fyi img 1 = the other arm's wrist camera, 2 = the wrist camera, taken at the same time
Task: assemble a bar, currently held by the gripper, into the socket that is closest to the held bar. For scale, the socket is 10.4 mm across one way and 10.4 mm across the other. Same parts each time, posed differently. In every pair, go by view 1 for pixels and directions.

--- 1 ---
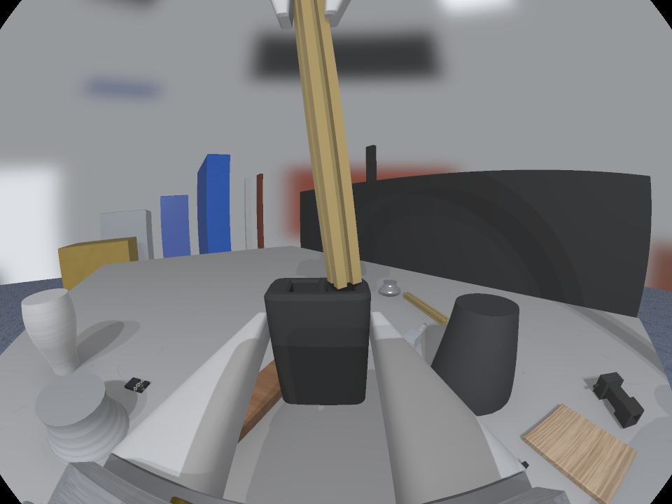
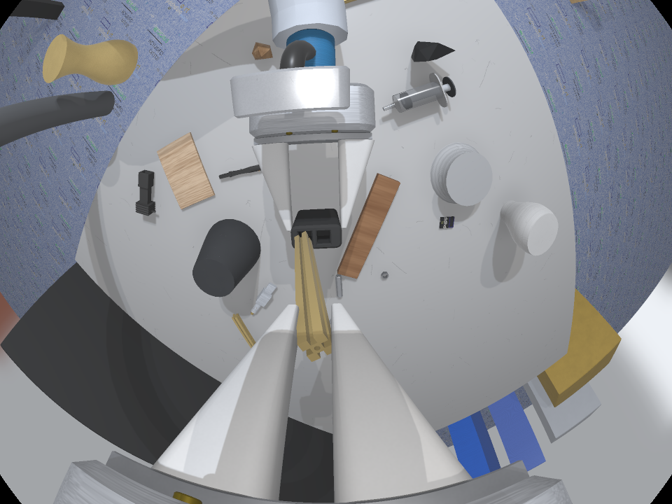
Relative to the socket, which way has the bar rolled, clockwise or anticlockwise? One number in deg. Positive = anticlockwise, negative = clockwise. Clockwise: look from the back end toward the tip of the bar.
25
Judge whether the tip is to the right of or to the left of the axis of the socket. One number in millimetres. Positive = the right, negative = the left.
1.6
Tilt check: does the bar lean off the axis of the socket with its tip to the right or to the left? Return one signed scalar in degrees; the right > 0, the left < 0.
6
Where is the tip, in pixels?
x=344, y=281
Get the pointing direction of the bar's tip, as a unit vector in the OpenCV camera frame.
[0.12, 0.95, 0.29]

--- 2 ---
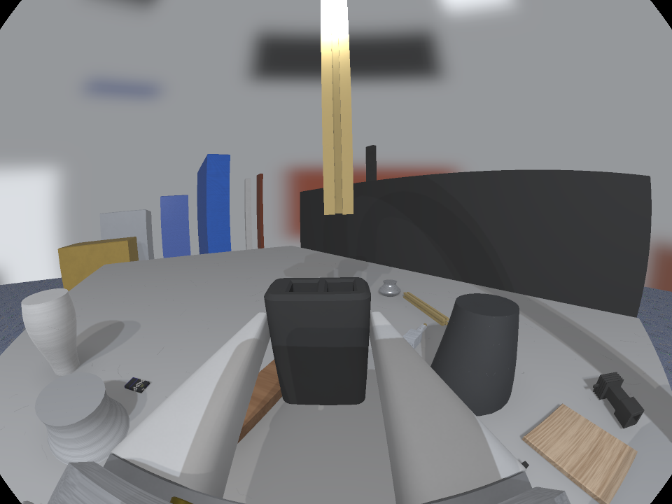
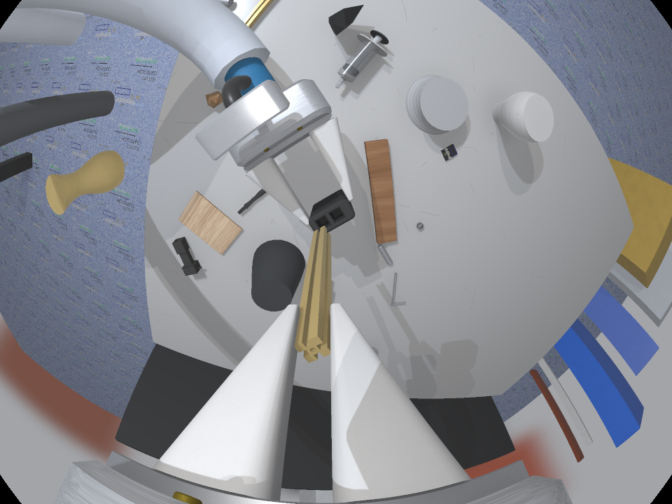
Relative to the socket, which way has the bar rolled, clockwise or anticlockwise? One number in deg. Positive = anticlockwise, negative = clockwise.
0
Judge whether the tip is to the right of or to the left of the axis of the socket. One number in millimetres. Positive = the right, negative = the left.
-0.1
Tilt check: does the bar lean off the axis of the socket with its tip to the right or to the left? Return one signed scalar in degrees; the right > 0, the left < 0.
0
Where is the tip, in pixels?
x=338, y=212
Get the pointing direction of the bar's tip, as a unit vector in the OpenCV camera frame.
[0.02, 0.96, 0.27]
